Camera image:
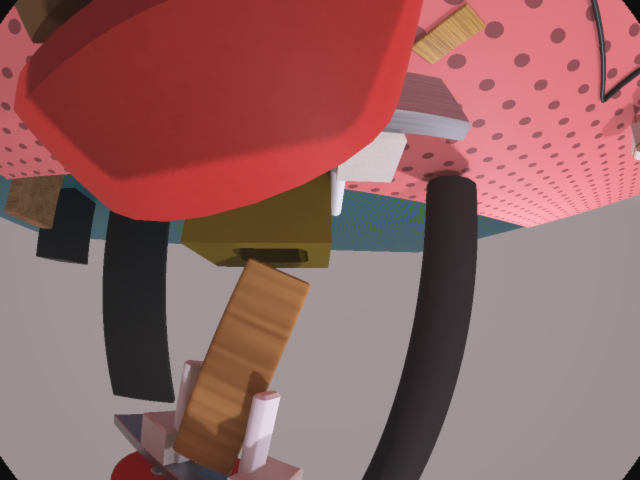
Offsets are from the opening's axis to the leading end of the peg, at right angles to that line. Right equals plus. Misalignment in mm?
3.1 mm
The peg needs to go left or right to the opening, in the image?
Left
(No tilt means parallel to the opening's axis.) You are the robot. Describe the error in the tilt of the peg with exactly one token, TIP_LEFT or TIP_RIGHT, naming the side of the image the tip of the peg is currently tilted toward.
TIP_RIGHT
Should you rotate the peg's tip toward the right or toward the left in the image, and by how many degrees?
Toward the left, 21.5°
